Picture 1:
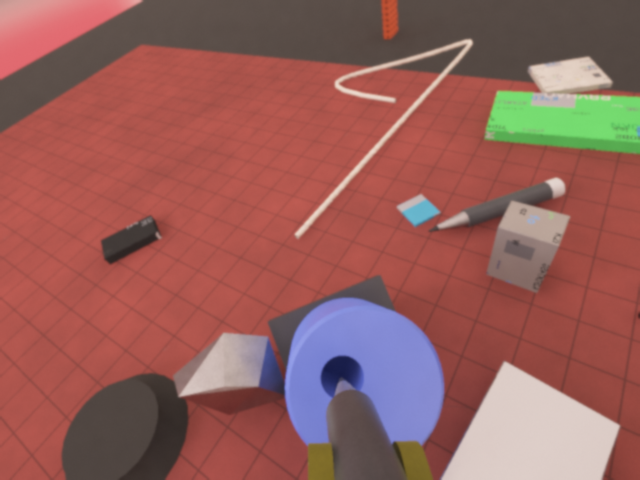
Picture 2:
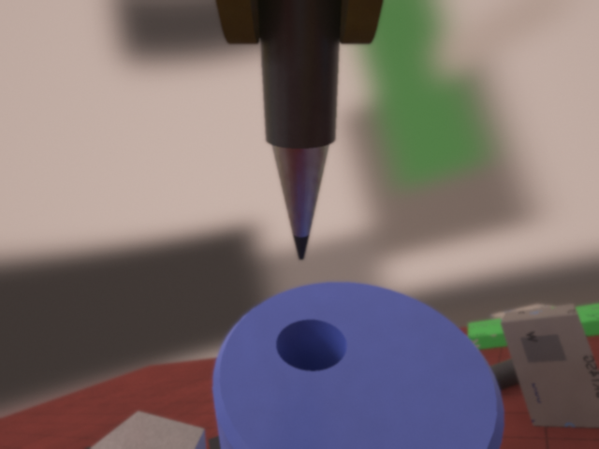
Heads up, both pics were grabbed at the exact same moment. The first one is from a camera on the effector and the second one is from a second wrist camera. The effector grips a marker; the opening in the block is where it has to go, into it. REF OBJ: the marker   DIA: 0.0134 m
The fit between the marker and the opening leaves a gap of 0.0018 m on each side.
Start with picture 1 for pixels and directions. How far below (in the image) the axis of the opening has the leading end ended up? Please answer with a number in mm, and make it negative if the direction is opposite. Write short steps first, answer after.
Leading end at [341, 379], opening at [342, 377]
Gap along the axis ≈ 20.6 mm
Pushed straight in, it lands at [336, 365]
Its miss has a component of 12.6 px toward the top of the picture
Scale that way ≈ 2.65 px/mm
Offset = 12.6 / 2.65 = 4.8 mm
Final answer: -4.8
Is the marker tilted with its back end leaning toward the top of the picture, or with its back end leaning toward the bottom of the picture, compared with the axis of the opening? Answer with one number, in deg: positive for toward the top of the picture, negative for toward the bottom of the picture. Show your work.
Leading end at [341, 379]
50 mm back along its center line: [364, 464]
If it were straight, that would be at [366, 447]
The difference has a component of 17.4 px toward the bottom of the picture
At about 5.24 px/mm, that's 17.4 / 5.24 = 3.3 mm
Its back end leans asin(3.3 / 50) = 4° that way, so its leading end points toward the top of the picture
Final answer: -4
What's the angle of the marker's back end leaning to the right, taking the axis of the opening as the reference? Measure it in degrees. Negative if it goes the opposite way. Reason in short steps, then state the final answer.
Leading end at [341, 379]
50 mm back along its center line: [364, 464]
If it were straight, that would be at [366, 447]
The difference has a component of 1.9 px to the left
At about 4.94 px/mm, that's 1.9 / 4.94 = 0.4 mm
Its back end leans asin(0.4 / 50) = 0° that way
Final answer: 0
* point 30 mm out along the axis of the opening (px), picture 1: [352, 403]
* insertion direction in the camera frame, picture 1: [-0.04, 0.10, 0.99]
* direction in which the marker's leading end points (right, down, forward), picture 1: [-0.04, 0.03, 1.00]
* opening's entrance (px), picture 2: [311, 342]
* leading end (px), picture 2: [301, 258]
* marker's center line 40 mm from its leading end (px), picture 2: [300, 66]
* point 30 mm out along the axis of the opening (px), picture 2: [313, 230]
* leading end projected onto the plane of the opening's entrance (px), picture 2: [301, 329]
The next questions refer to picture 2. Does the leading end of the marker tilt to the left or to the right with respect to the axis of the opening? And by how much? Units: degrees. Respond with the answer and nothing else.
0°
